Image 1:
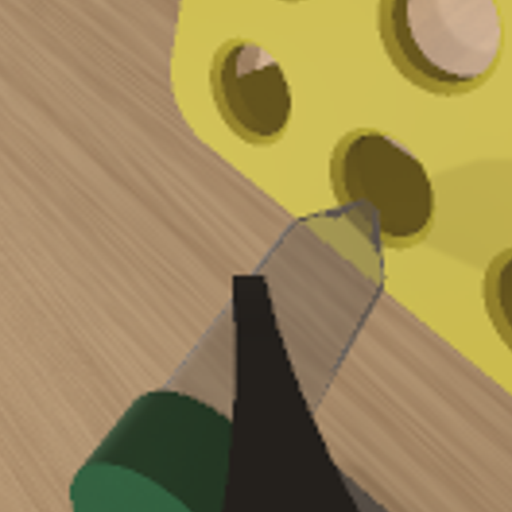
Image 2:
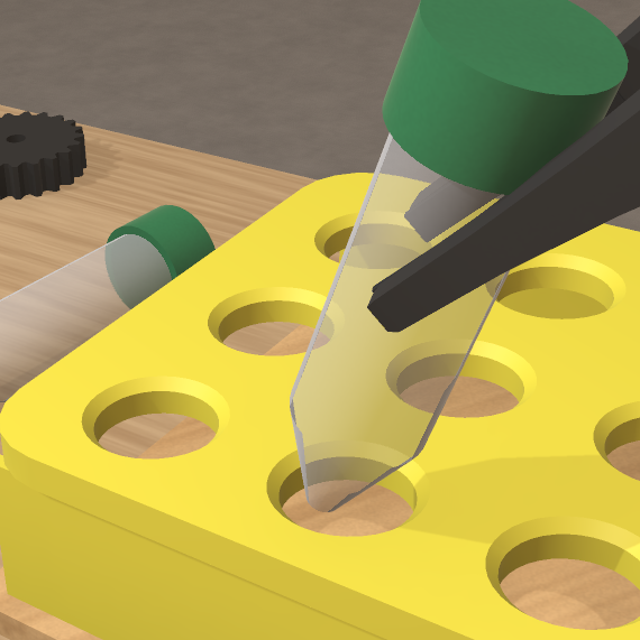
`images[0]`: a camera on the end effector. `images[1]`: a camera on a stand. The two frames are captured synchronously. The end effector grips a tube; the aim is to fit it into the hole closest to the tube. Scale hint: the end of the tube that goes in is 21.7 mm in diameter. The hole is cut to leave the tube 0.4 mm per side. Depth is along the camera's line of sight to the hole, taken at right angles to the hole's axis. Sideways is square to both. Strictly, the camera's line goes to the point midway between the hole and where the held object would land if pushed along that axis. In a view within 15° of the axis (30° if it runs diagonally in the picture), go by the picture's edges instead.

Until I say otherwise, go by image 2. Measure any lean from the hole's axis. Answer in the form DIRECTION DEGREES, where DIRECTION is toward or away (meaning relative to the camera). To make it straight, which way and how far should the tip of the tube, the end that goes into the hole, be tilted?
toward 10
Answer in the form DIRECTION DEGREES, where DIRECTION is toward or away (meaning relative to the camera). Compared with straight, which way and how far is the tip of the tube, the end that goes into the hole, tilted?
away 10
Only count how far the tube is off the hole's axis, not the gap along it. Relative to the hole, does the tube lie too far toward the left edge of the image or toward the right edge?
It lies too far toward the left edge.
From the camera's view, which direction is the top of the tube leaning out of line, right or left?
Right
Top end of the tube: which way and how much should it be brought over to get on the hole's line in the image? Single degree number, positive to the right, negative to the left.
-16°
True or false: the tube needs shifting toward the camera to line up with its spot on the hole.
False
